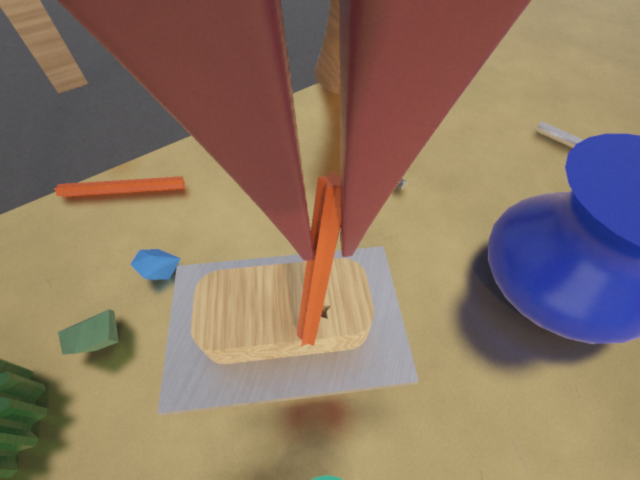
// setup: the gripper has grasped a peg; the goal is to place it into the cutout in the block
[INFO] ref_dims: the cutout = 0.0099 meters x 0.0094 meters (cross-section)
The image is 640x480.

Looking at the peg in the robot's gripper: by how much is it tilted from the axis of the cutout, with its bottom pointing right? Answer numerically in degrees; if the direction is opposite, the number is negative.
-7

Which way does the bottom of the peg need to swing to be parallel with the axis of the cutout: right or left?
right

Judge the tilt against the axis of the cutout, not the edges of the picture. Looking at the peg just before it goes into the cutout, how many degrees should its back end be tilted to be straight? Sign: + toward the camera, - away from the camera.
+9°

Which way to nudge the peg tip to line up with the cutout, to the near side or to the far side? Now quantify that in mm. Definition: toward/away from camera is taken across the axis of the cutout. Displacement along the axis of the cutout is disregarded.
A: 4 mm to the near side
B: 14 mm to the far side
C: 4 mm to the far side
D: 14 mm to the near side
B

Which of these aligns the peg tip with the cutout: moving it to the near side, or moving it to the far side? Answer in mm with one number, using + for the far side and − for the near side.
14

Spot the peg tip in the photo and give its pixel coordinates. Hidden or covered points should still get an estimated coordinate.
[306, 338]

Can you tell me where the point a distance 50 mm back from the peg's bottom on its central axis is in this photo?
[322, 252]

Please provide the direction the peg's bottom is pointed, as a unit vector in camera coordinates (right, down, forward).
[-0.11, 0.69, 0.72]

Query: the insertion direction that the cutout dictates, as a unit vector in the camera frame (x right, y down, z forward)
[0.00, 0.56, 0.83]

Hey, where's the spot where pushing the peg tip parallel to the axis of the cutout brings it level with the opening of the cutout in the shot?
[307, 343]

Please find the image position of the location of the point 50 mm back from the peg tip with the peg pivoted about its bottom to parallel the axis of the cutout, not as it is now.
[302, 276]

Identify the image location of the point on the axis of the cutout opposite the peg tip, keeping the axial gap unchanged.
[320, 304]
